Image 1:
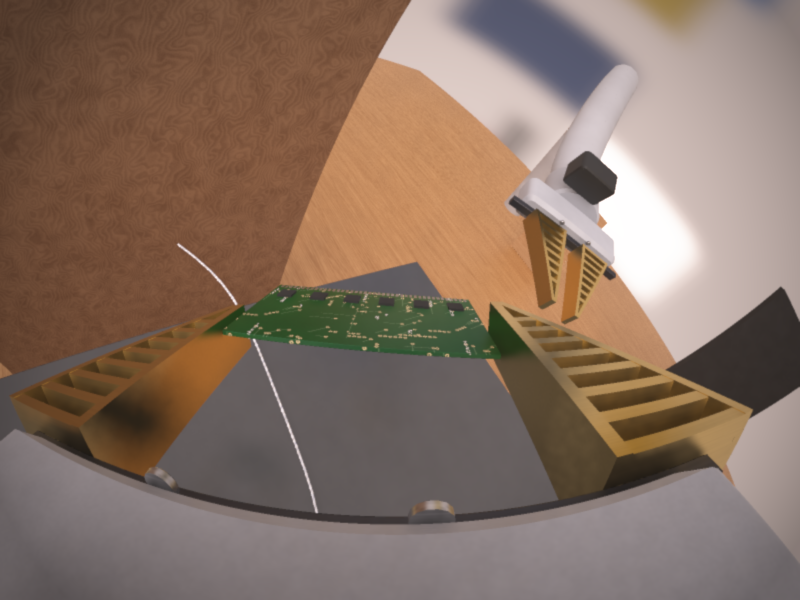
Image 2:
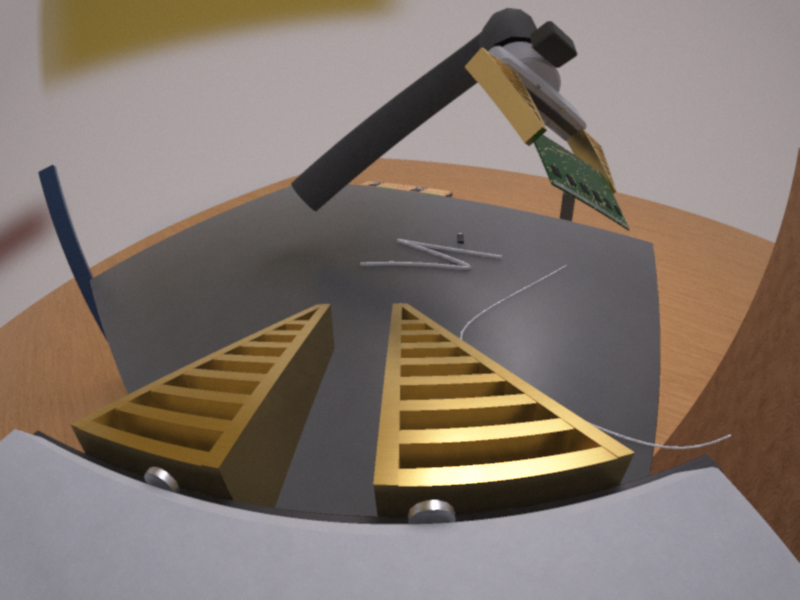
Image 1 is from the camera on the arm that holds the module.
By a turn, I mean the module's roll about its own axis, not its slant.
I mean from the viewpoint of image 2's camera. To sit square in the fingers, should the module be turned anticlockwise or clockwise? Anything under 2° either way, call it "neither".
Clockwise
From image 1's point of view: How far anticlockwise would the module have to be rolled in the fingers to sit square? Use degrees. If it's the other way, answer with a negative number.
6
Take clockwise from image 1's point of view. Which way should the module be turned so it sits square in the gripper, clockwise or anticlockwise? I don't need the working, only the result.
Anticlockwise
